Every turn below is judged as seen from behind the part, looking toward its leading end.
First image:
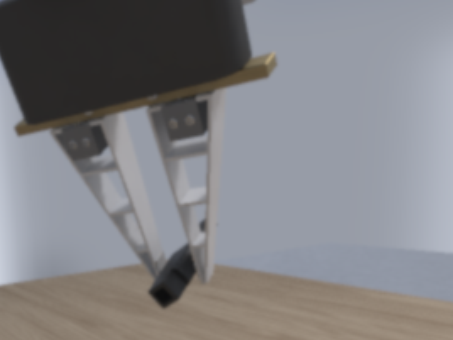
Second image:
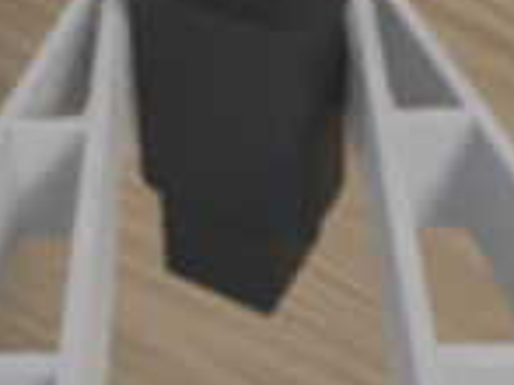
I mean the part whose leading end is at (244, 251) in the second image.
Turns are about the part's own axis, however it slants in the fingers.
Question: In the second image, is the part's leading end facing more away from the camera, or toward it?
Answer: Away
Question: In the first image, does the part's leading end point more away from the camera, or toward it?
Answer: Toward
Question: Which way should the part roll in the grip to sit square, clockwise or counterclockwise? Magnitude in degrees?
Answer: 29° counterclockwise
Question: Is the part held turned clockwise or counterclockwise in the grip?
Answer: Clockwise
